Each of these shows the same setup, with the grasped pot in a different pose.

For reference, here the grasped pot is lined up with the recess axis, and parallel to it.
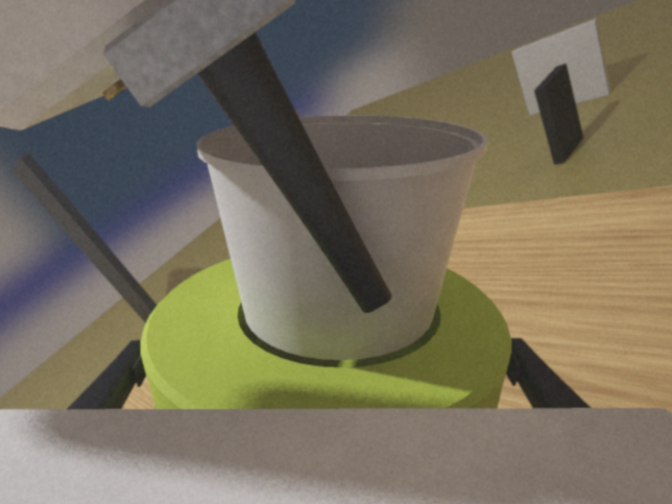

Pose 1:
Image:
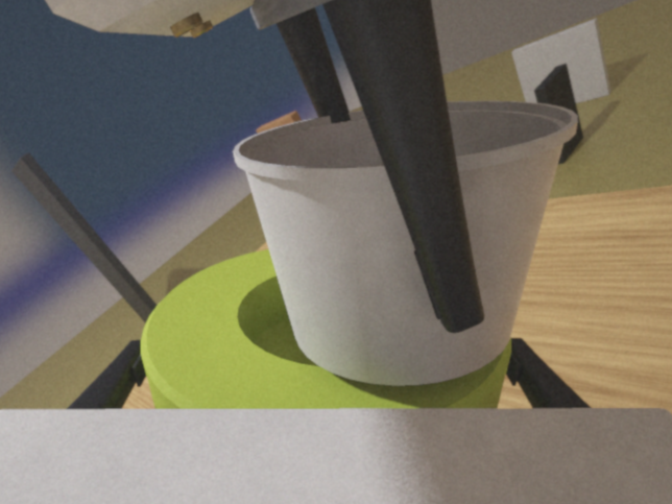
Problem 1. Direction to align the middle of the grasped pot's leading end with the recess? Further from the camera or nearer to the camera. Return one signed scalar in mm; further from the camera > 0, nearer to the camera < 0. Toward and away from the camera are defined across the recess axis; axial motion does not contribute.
13.4
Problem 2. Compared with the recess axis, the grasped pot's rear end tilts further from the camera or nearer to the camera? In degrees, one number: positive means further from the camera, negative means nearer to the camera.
0
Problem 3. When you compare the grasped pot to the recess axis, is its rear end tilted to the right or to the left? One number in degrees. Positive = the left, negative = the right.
5
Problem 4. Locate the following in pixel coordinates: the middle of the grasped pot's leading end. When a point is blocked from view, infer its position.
(398, 319)
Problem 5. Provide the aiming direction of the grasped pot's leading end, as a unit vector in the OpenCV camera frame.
[0.12, 0.86, 0.50]

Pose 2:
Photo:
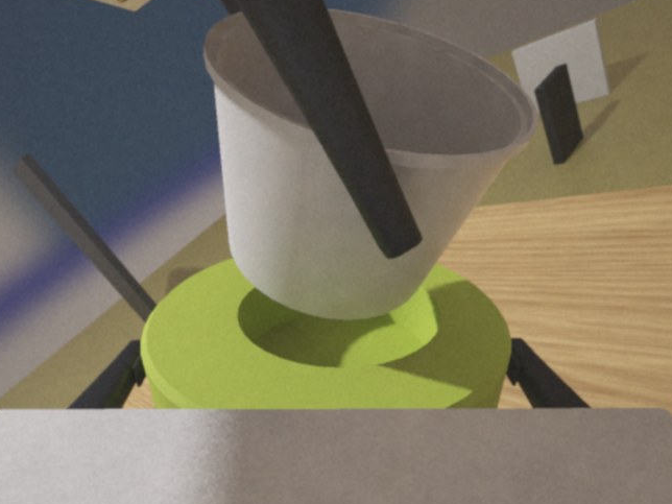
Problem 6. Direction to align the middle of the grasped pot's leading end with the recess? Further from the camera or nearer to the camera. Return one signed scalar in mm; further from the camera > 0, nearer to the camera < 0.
-2.0
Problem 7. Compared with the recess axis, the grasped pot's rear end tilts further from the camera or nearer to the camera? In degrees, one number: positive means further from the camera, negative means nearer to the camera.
-17
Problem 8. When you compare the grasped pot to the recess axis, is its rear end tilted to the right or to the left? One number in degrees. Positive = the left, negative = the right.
-12
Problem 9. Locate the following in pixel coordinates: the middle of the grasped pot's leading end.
(328, 245)
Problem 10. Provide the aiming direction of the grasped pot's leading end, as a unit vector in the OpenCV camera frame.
[-0.17, 0.65, 0.74]
